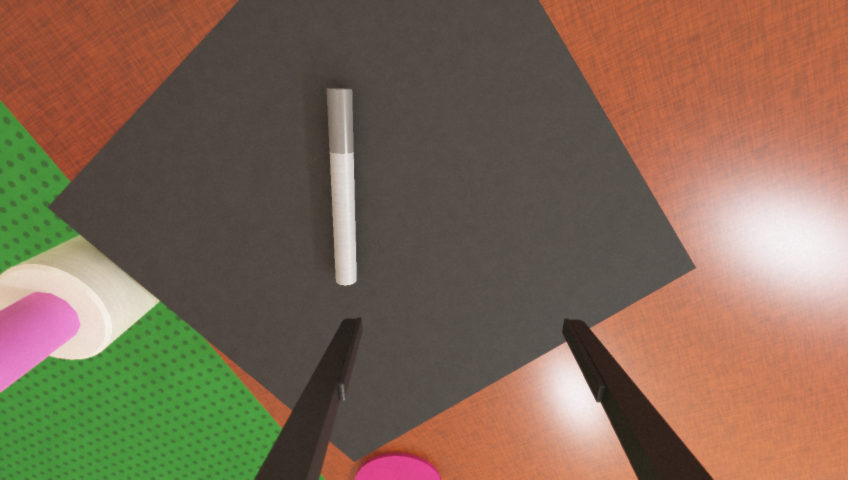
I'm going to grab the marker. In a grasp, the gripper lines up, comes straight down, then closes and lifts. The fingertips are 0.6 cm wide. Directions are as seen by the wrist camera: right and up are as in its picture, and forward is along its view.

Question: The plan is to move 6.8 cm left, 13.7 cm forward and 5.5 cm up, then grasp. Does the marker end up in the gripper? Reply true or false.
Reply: false

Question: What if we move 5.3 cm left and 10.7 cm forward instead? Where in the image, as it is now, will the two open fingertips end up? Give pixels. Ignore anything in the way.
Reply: [301, 285] and [409, 286]

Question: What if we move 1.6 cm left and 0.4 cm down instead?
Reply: [314, 335] and [514, 336]

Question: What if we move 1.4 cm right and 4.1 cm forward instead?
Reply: [409, 303] and [561, 304]

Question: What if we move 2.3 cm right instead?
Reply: [432, 324] and [633, 325]
